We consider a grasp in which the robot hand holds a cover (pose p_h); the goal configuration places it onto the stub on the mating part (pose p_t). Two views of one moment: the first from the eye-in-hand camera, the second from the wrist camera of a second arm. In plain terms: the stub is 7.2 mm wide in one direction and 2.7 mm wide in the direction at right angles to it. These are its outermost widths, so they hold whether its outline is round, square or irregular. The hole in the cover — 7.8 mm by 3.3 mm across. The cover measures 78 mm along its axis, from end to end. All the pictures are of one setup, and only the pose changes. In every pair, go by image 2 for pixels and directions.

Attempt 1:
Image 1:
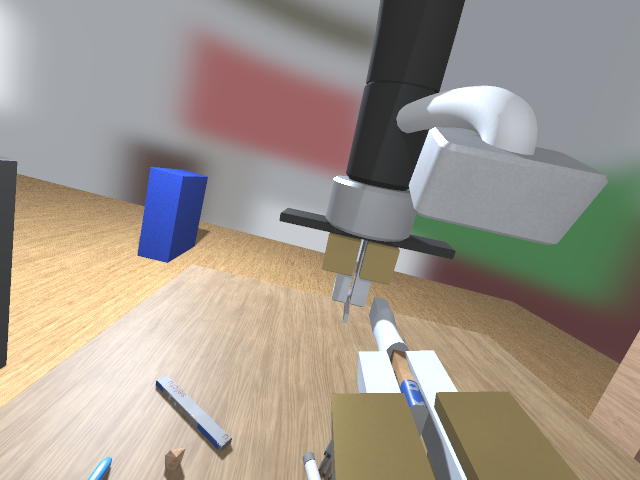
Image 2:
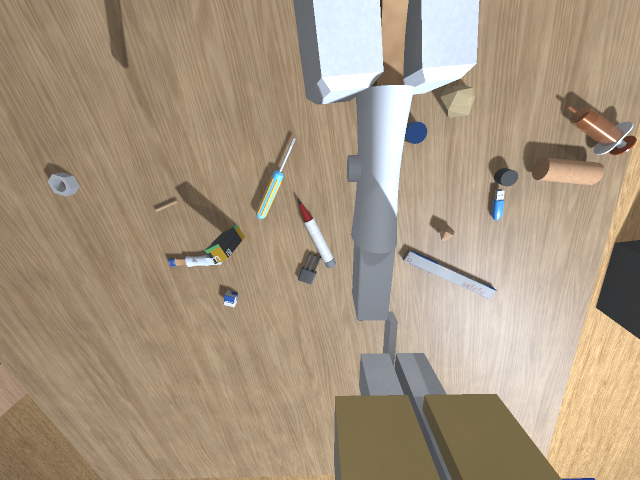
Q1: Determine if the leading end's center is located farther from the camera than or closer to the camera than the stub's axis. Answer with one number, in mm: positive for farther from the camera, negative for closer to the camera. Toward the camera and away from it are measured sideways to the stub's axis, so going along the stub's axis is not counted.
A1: -26.8
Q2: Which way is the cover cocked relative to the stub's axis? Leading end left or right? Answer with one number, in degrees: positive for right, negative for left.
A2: -1
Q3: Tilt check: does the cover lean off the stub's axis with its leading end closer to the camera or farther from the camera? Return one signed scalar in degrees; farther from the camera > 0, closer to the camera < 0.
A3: 9
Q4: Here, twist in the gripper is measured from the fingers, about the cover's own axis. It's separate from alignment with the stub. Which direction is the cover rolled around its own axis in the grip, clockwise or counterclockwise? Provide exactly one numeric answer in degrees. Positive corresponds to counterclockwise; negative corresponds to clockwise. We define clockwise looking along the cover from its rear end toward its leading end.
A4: -14

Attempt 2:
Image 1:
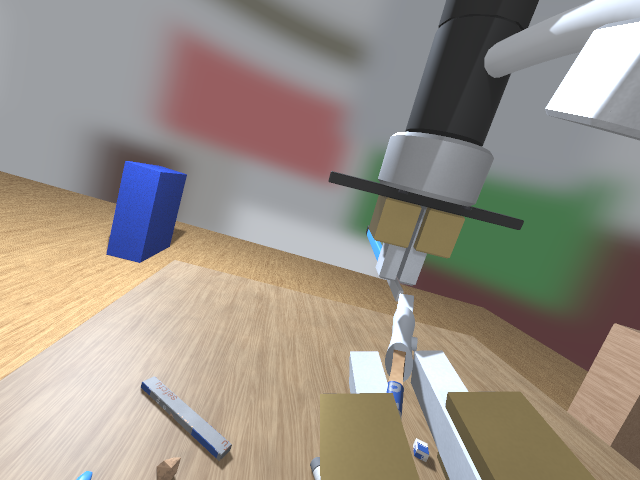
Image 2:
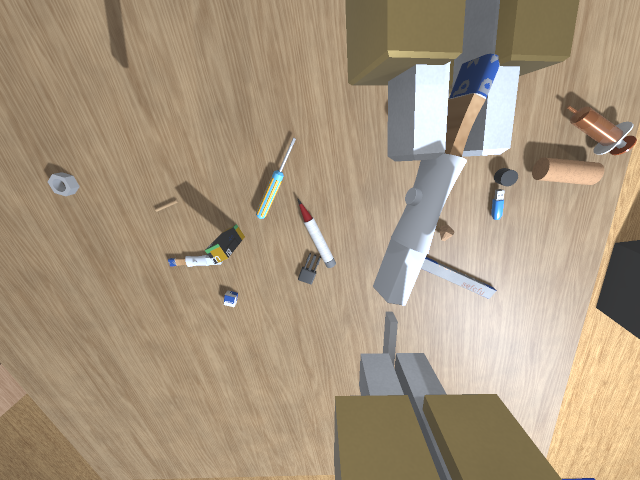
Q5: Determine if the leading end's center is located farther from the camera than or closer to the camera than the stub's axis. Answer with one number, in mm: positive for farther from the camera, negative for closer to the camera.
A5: -0.5
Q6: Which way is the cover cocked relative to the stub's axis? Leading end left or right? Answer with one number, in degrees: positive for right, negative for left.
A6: -16
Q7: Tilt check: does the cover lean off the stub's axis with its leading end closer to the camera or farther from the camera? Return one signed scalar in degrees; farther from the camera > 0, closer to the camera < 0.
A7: -6
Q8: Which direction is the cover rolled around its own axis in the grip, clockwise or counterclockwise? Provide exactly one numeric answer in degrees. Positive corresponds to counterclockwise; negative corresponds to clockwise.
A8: -1

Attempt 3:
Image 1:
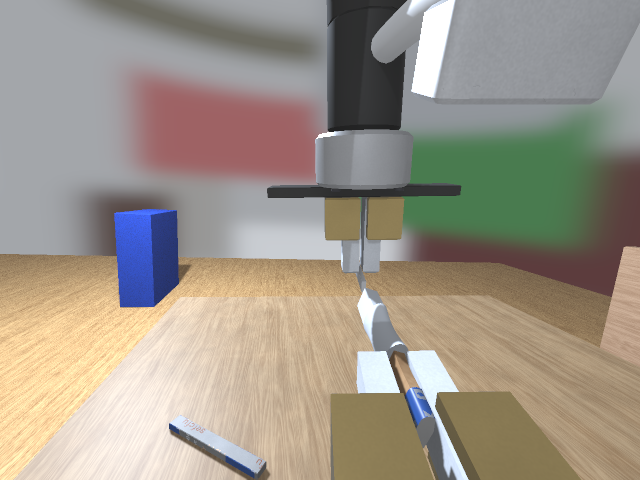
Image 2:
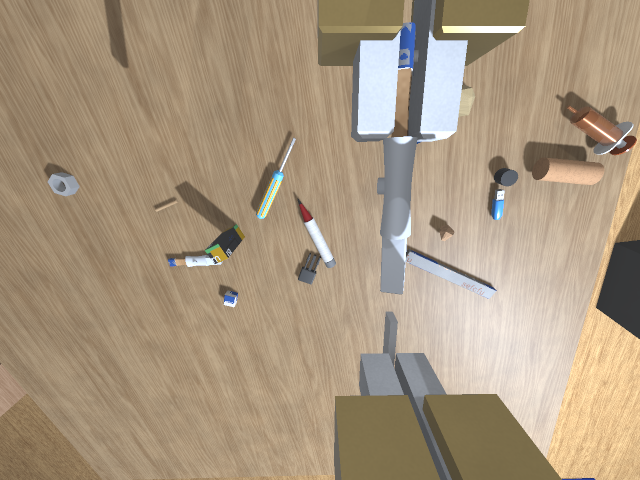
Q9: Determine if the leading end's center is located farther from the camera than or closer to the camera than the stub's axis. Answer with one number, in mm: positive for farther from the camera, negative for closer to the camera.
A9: 1.2
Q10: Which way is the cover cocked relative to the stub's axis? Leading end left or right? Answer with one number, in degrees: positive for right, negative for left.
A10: 1
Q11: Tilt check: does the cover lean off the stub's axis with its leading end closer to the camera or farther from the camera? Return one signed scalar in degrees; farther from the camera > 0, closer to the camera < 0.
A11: 2
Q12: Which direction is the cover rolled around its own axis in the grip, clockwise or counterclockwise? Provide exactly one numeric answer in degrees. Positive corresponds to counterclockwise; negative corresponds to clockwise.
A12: -20

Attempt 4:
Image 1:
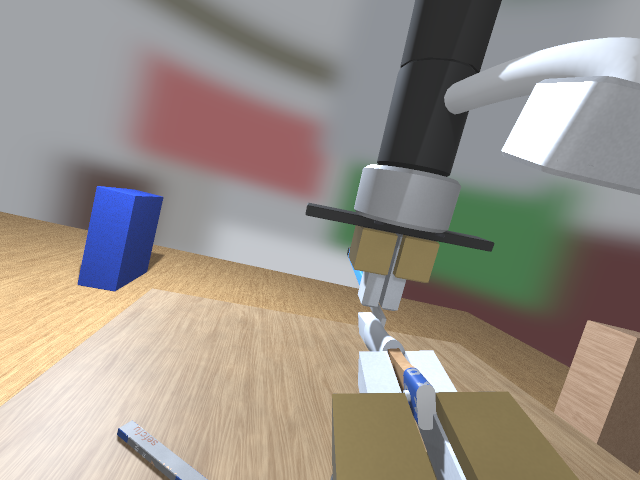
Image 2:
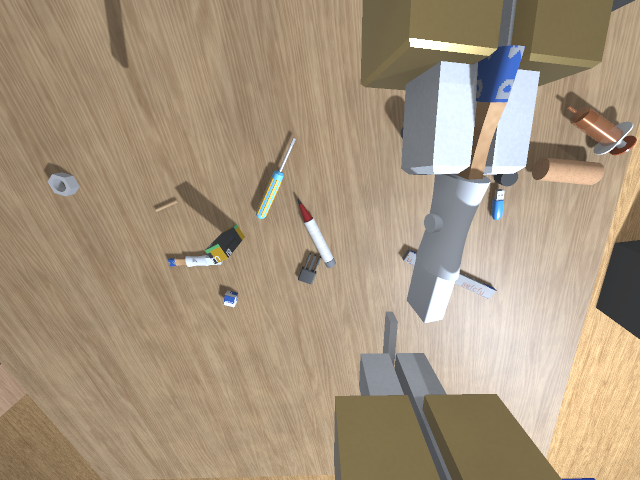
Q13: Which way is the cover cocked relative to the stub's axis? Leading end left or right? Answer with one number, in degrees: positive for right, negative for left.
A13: -6
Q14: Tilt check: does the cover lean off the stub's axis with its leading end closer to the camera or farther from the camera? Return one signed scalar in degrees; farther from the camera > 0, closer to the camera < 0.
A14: 13
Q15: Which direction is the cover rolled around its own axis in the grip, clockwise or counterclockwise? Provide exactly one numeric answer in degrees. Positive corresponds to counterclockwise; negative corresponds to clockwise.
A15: 2

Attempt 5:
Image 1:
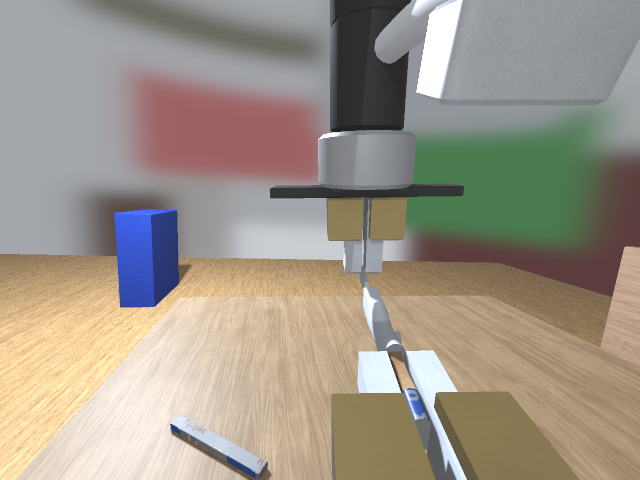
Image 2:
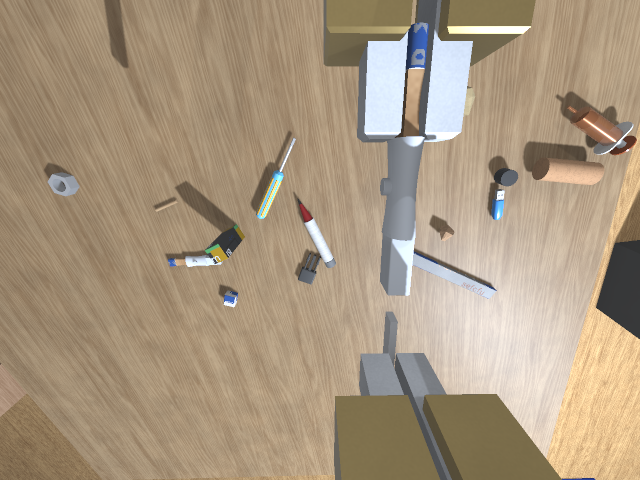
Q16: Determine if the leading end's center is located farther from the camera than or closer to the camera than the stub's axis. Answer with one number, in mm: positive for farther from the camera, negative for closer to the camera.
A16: 0.0
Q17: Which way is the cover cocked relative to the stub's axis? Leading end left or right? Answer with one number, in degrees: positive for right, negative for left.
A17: 0
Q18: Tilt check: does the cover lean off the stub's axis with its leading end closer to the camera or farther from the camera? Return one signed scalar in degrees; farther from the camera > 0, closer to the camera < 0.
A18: 0
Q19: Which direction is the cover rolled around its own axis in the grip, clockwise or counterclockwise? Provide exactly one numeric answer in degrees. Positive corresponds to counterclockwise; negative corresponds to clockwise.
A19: 0
